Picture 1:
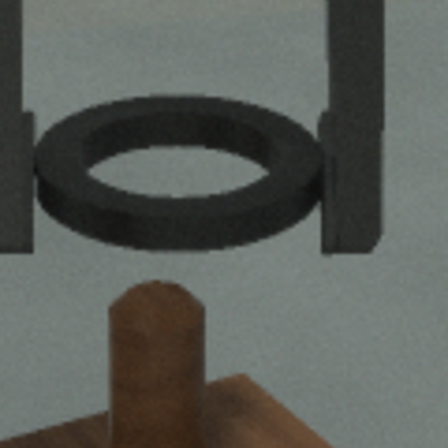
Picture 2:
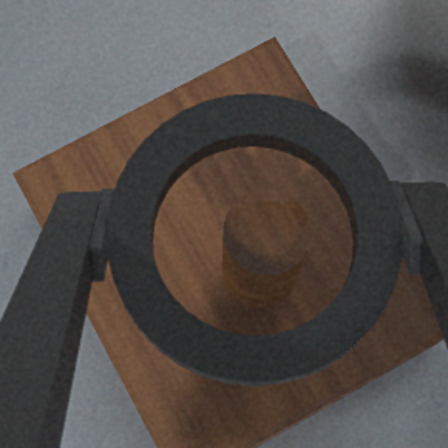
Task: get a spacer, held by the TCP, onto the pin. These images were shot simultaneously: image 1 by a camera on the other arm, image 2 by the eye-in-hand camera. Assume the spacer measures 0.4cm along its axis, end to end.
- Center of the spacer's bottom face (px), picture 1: (177, 188)
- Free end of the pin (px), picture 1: (157, 295)
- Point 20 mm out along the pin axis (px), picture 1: (157, 136)
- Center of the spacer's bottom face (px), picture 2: (252, 241)
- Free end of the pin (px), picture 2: (267, 228)
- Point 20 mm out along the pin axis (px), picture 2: (276, 181)
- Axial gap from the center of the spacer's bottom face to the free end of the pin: 11.4 mm
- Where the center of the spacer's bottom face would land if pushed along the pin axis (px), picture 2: (249, 263)
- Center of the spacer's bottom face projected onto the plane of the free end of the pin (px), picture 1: (176, 277)
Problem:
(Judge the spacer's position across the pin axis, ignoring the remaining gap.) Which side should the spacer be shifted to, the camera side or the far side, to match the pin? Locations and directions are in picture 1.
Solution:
The camera side, 4.5 mm.
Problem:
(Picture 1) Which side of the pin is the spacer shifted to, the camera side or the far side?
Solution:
The far side, 4.5 mm.
